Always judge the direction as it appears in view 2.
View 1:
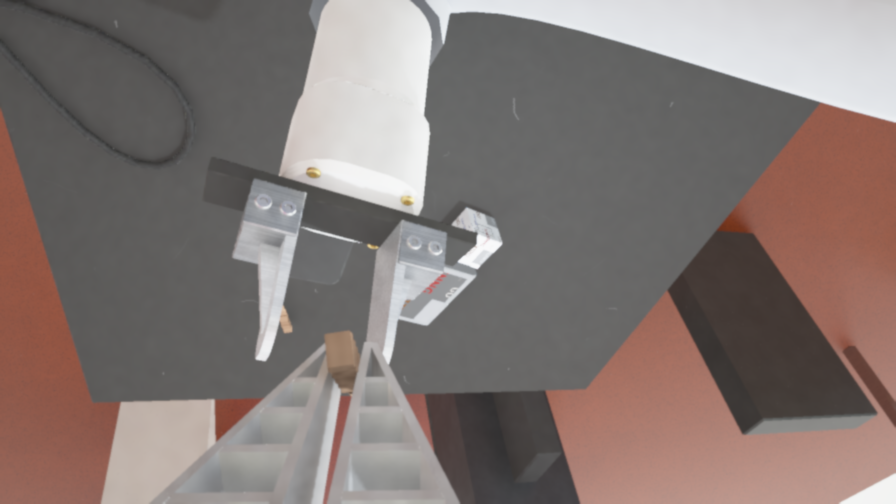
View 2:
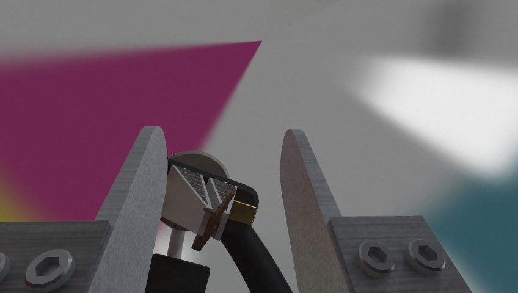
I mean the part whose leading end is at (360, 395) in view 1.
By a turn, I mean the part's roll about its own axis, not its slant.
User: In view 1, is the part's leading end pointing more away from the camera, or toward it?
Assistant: away
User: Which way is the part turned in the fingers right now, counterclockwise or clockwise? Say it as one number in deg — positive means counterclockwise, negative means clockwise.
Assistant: -9
